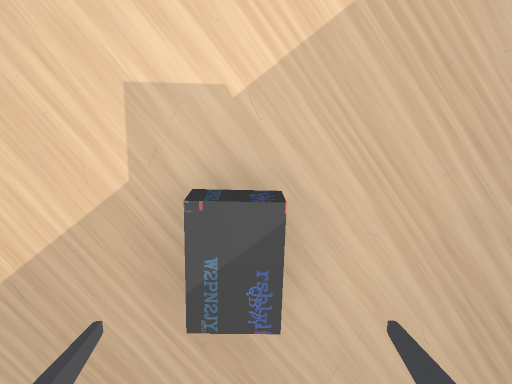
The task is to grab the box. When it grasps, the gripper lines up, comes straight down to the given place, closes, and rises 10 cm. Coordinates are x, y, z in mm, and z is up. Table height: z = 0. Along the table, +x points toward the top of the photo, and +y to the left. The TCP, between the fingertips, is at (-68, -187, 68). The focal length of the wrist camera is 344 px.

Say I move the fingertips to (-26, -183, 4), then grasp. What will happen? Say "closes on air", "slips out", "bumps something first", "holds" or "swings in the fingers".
closes on air

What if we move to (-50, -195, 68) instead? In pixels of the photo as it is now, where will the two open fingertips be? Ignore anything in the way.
(120, 278) and (413, 278)

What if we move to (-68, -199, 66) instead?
(138, 322) and (417, 321)

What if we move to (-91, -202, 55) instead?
(158, 357) and (404, 356)
